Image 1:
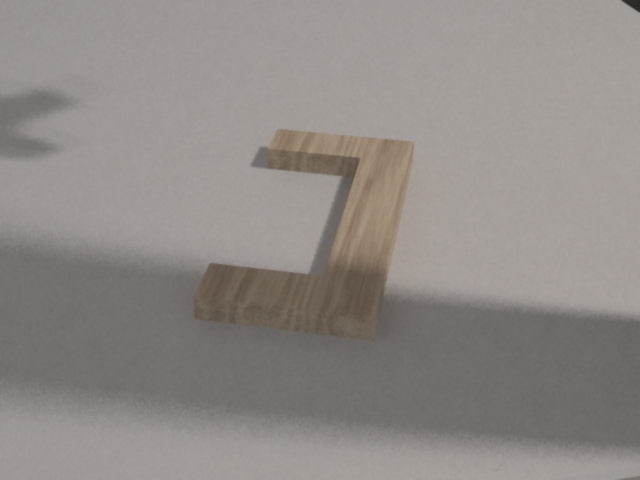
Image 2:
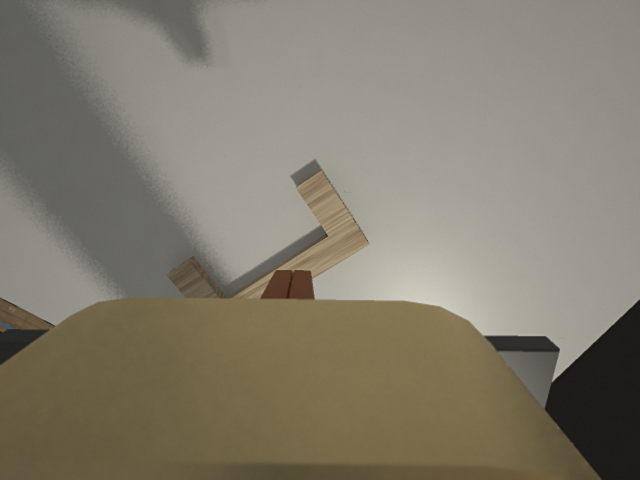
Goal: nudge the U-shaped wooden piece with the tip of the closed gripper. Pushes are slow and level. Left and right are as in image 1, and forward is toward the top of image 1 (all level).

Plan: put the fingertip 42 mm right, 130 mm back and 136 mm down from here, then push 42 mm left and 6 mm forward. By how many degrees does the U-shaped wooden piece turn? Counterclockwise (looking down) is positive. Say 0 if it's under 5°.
-16
